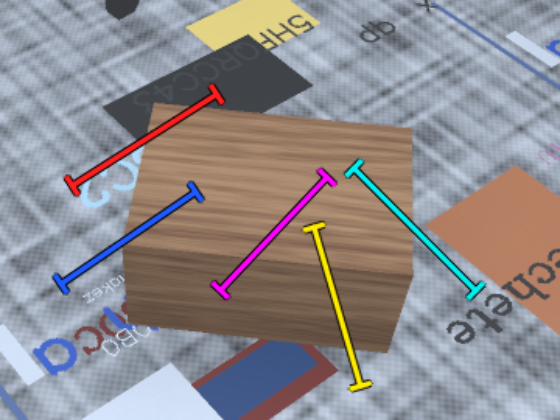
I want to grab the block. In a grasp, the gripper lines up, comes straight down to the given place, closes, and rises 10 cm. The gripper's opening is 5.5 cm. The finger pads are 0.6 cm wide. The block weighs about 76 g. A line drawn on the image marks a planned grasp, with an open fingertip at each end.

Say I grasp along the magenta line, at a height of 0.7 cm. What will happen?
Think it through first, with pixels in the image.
Open fingertips: (220, 290) and (326, 177)
Way in: a finger hits the block at (231, 228).
Answer: A finger hits the block on the way in.
